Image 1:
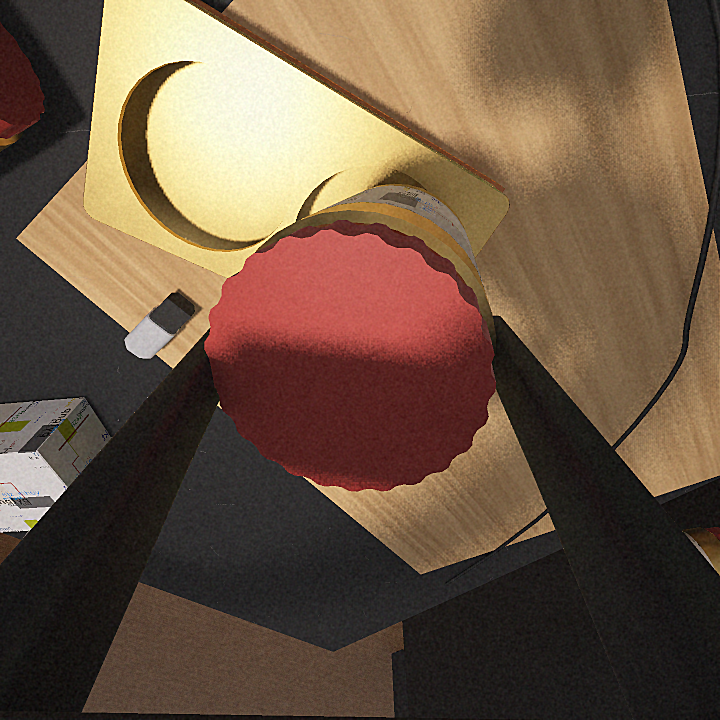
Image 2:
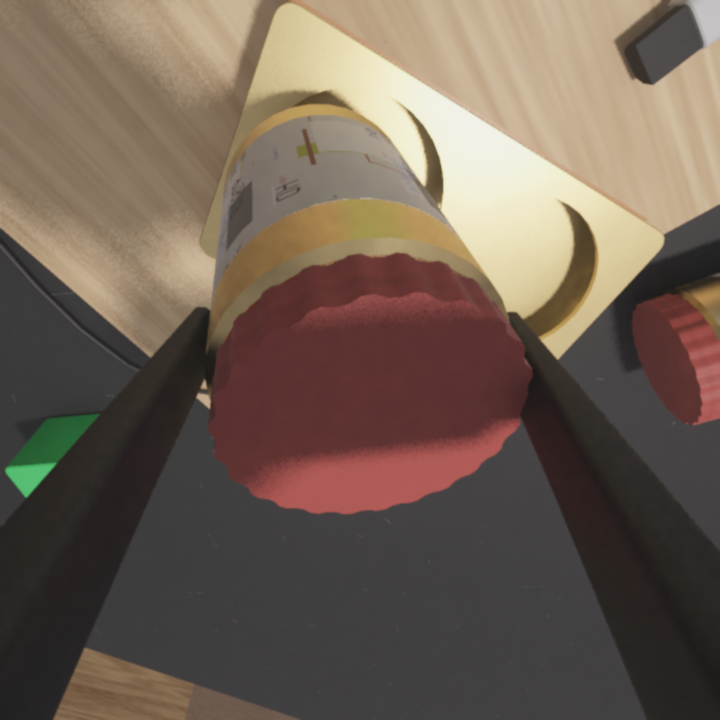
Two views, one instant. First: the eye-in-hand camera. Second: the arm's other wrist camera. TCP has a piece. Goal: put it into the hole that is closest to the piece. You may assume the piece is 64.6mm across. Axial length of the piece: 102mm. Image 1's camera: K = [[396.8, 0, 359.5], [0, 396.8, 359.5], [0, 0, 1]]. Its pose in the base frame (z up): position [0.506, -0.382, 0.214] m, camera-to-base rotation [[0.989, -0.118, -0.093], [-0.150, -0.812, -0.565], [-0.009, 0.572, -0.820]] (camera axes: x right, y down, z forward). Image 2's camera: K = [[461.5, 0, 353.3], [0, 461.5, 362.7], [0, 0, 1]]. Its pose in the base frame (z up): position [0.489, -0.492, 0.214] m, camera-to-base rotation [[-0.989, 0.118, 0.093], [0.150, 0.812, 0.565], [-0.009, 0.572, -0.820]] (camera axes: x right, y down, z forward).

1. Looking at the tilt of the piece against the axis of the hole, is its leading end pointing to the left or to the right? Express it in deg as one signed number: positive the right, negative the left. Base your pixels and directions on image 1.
+8.9
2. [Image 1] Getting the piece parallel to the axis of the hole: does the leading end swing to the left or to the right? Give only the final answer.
left
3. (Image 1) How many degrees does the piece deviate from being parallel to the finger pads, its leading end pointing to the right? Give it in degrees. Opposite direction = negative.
+10.0
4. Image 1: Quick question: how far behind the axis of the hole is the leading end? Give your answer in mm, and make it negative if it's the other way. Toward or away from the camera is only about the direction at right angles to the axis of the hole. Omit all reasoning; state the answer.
+2.3
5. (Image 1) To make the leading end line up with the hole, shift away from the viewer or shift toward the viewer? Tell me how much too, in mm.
2.3 mm toward
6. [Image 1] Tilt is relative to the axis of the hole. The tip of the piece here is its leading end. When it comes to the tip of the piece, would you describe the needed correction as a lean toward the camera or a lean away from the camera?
Toward
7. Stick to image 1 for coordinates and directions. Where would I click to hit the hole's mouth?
(369, 250)
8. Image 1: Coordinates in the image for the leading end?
(394, 264)
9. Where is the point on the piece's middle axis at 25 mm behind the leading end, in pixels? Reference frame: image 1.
(387, 280)
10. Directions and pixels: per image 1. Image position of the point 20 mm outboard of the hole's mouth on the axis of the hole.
(369, 266)
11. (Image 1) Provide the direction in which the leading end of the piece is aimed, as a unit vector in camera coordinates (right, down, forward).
[0.18, -0.45, 0.87]
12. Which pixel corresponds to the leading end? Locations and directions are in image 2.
(318, 205)
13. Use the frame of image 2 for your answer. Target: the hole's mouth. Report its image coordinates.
(349, 196)
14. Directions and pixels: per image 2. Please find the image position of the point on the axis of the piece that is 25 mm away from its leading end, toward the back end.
(327, 238)
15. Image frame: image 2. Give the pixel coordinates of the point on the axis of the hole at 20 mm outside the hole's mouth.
(348, 212)
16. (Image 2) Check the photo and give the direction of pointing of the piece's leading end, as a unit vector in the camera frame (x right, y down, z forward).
[-0.16, -0.67, 0.73]
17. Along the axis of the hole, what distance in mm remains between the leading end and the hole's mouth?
15.3 mm
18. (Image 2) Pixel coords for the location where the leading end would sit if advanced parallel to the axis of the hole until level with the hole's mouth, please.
(321, 193)
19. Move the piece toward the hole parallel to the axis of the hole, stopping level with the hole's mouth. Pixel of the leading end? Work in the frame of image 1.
(392, 252)
